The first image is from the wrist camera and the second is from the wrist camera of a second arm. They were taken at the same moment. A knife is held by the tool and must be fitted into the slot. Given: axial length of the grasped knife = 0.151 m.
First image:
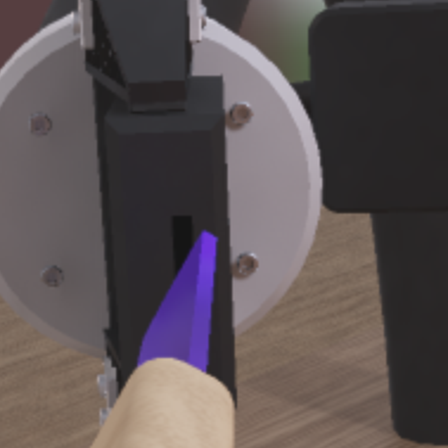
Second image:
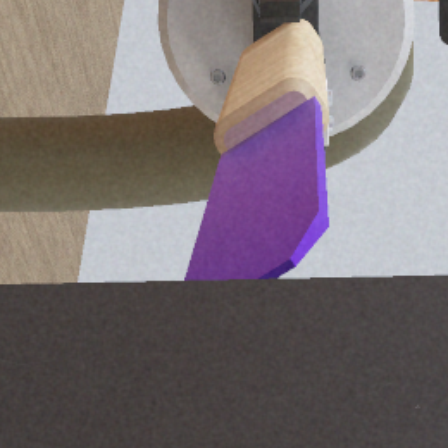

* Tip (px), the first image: (181, 275)
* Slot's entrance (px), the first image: (184, 276)
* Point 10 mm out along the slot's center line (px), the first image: (183, 291)
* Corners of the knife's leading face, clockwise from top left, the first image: (195, 243), (201, 246), (168, 306), (161, 303)
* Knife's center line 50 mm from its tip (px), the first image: (165, 377)
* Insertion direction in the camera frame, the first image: [-0.02, -0.28, 0.96]
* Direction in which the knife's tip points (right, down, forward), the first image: [-0.01, -0.30, 0.95]
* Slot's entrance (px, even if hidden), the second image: (204, 345)
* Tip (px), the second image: (250, 289)
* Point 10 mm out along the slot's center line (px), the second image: (215, 302)
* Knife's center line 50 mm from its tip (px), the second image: (266, 164)
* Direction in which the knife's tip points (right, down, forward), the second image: [0.02, 0.20, -0.98]
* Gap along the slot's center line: 13.4 mm
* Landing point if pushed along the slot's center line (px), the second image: (240, 345)
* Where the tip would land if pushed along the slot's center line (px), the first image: (183, 256)
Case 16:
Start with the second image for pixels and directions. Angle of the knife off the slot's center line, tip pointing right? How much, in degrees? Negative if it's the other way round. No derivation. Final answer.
1
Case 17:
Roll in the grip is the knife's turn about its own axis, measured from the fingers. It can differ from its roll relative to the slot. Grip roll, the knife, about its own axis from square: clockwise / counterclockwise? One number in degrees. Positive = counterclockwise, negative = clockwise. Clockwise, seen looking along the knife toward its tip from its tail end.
-31
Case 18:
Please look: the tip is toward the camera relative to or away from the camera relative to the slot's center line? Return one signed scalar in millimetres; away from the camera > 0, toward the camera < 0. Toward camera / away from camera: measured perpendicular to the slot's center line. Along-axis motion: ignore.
-0.8
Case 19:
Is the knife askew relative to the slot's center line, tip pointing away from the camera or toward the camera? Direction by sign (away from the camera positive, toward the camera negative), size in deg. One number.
-1
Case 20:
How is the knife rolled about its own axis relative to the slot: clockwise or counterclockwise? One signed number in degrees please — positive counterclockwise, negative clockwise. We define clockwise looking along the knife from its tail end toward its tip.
-31
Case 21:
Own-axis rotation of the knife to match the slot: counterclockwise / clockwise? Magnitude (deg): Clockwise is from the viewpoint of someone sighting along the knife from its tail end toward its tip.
Counterclockwise, 31 degrees
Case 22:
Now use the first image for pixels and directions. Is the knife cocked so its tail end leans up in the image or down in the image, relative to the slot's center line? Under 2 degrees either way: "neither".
neither
